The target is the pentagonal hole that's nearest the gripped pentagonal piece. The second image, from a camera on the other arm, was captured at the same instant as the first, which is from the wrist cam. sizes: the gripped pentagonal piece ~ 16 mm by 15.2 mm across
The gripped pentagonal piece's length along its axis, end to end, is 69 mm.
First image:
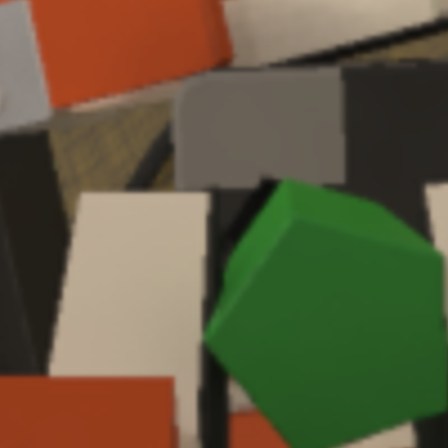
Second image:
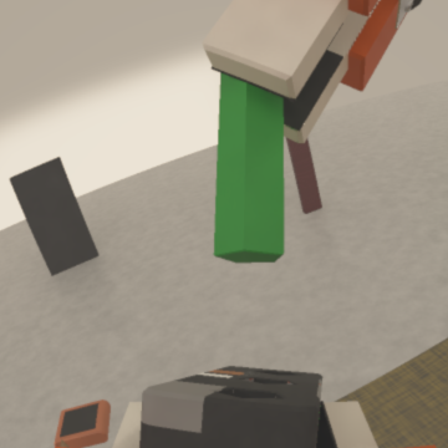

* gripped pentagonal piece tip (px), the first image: (313, 252)
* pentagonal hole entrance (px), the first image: (288, 242)
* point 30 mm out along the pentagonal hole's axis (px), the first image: (289, 280)
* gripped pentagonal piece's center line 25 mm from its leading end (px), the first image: (319, 274)
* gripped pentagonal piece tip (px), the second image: (250, 258)
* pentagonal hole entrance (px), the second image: (249, 393)
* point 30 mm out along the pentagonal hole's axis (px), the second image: (260, 257)
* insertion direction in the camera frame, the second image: [-0.08, 0.99, -0.10]
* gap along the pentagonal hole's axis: 30 mm
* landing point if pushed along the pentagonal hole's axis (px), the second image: (239, 390)
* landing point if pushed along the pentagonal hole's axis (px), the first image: (308, 218)
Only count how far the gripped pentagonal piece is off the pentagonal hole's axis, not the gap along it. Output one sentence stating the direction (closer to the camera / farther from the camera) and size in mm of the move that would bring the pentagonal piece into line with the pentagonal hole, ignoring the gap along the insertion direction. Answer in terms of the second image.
Move it 3 mm closer to the camera.
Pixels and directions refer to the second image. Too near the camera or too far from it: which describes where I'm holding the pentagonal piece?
Too far from it.
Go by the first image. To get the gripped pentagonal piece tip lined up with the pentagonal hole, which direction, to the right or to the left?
left
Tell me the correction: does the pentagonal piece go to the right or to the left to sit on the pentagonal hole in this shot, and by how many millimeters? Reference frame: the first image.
To the left, 2 millimeters
